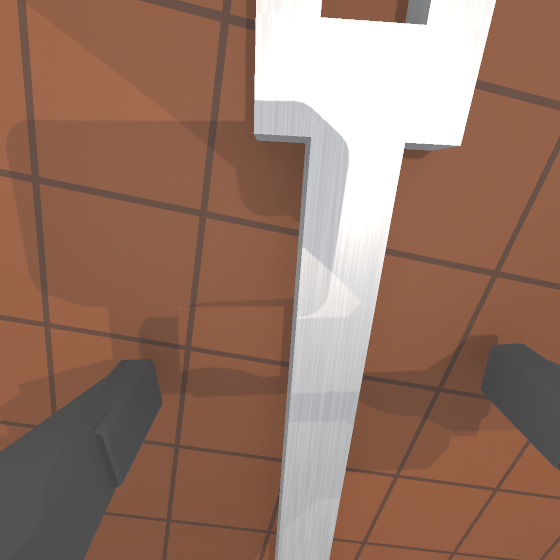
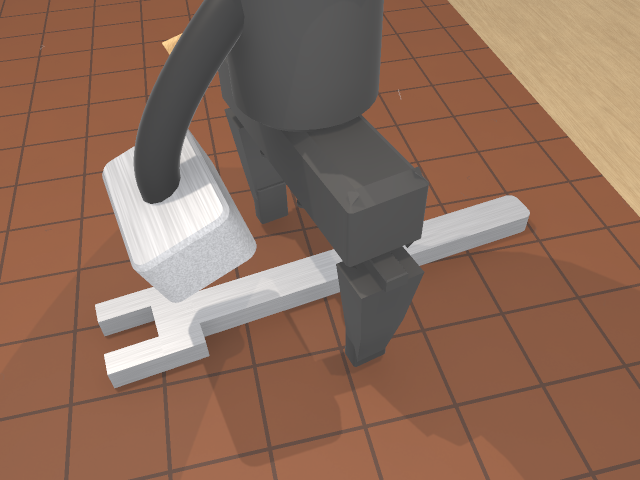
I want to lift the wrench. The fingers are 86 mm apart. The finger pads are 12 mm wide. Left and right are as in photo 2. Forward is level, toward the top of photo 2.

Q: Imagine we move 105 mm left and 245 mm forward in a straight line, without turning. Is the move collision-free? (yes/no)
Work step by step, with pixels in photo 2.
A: Path of the gripper's tip: (313, 276) to (177, 31)
Height above the table: 7 mm to 7 mm
After 34 mm, a finger hits the wrench at (339, 277).
Answer: no
